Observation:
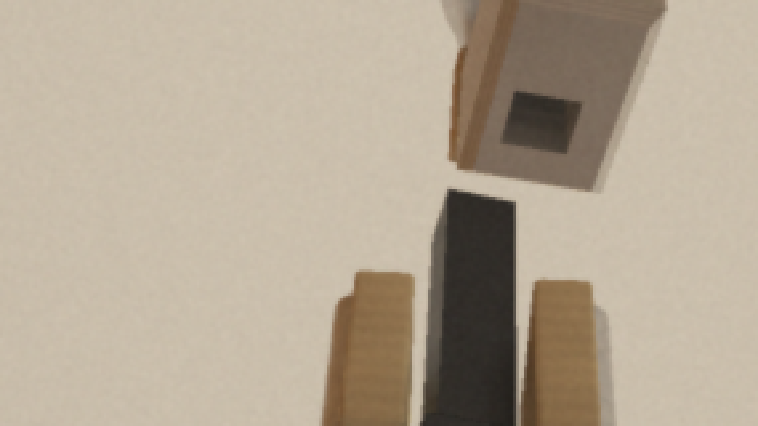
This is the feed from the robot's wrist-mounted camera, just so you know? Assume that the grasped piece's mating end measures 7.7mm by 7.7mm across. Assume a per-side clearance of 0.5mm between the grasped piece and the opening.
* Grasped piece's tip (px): [473, 218]
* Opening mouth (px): [541, 123]
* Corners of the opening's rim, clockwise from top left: [514, 90], [583, 102], [566, 154], [499, 142]
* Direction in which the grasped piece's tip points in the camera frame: [0.02, -0.60, 0.80]
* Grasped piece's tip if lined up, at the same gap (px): [542, 242]
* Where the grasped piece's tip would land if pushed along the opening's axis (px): [477, 98]
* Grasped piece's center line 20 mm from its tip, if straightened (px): [468, 353]
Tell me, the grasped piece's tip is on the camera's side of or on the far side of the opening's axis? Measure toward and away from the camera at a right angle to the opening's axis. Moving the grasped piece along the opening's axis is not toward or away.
Camera's side
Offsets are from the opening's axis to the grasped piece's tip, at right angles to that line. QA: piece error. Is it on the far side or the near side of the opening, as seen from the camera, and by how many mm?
Near side, 4 mm
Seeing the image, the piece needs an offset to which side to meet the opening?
The right
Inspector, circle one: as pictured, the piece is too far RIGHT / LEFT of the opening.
Left
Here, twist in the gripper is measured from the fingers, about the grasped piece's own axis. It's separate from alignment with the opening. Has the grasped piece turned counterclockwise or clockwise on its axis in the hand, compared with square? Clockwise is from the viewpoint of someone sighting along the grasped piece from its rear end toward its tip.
Clockwise
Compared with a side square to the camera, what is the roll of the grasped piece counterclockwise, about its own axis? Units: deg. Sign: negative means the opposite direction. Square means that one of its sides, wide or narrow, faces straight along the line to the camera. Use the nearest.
-13
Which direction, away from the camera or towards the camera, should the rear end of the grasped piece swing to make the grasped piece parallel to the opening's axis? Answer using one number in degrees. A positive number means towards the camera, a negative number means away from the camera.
-3
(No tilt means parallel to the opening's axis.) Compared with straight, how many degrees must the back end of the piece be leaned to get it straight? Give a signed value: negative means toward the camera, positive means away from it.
+3°
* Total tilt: 3°
